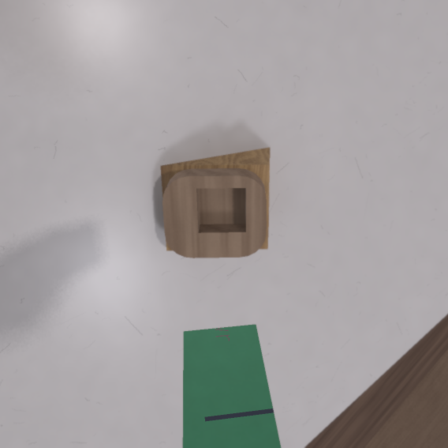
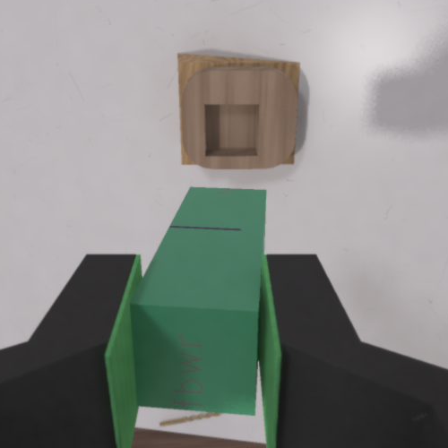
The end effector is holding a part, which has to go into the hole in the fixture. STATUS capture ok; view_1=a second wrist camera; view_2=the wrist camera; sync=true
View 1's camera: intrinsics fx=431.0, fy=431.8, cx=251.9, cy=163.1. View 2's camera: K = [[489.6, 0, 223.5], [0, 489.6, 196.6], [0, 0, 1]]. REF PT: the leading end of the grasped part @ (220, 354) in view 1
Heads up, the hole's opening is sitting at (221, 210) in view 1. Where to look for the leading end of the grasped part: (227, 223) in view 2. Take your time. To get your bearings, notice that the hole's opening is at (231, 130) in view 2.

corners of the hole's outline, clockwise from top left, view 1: (196, 188), (245, 188), (246, 232), (198, 232)
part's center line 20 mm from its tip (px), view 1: (227, 426)
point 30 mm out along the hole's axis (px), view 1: (219, 244)
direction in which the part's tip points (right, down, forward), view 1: [-0.14, -0.39, 0.91]
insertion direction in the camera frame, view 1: [-0.03, -0.33, 0.94]
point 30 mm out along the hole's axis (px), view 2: (233, 154)
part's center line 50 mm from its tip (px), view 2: (196, 350)
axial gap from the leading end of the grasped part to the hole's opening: 86 mm
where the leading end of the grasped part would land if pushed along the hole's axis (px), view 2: (225, 127)
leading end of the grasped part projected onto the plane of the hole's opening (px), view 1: (227, 213)
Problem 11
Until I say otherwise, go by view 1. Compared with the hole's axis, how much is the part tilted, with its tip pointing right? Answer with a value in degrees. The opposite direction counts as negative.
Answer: -7
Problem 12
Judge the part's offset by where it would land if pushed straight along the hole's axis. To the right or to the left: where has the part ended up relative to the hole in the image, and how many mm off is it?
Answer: To the right, 3 mm
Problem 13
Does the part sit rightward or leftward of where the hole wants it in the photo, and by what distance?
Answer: Rightward, 3 mm
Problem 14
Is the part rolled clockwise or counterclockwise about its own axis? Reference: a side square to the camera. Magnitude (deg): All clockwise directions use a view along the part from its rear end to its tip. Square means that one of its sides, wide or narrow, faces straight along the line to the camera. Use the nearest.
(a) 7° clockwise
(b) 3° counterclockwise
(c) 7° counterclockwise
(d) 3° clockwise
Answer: d
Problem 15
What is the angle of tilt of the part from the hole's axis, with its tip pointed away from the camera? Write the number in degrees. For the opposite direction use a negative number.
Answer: -4
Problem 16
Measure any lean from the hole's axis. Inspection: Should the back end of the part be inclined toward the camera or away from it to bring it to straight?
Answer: The back end should be inclined 4° toward the camera.
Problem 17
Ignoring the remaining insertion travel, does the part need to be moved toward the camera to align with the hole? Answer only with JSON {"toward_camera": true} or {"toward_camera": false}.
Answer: {"toward_camera": true}
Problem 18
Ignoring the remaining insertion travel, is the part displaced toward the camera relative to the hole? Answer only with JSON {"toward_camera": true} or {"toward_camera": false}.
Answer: {"toward_camera": false}
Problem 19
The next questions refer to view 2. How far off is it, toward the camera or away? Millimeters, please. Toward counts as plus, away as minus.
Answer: +1 mm
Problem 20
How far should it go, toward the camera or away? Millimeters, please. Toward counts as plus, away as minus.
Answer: -1 mm
